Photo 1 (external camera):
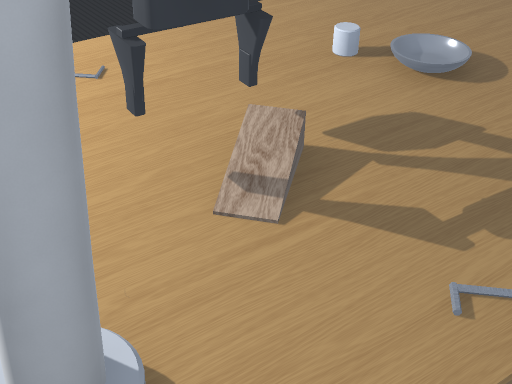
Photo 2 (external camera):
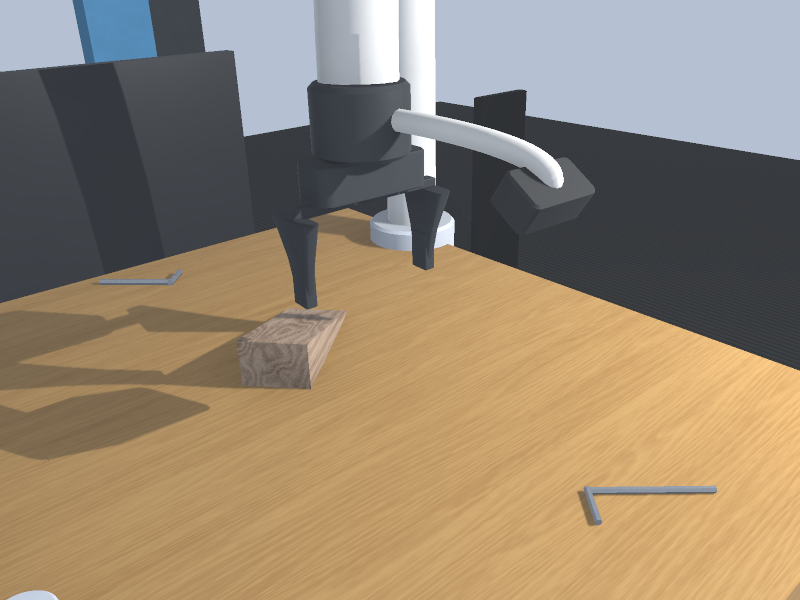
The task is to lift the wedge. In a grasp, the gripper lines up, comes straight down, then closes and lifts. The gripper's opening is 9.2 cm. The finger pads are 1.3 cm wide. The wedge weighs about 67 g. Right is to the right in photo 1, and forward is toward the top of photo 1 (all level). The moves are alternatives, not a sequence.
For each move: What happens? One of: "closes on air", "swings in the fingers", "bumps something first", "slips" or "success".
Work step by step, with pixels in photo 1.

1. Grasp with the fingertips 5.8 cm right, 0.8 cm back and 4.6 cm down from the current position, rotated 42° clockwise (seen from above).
Open fingertips: [210, 148] and [322, 158]
Their height above the table: 1.4 cm
Way in: clear.
The fingers overlap it by 1.3 cm from their tips.
Width at the pads: 5.0 cm
Once gripped, the pads press on it about 5° from head-on.
Weight: about 67 g
Center of mass: [266, 155], 0.1 cm horizontally from the middle of where it's gripped
The pads can hold that.
Answer: success

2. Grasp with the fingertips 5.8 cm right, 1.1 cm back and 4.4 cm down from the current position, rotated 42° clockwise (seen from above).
Open fingertips: [210, 148] and [323, 158]
Their height above the table: 1.6 cm
Way in: clear.
The fingers overlap it by 1.0 cm from their tips.
Width at the pads: 4.9 cm
Once gripped, the pads press on it about 5° from head-on.
Weight: about 67 g
Center of mass: [266, 155], 0.3 cm horizontally from the middle of where it's gripped
The pads can hold that.
Answer: success
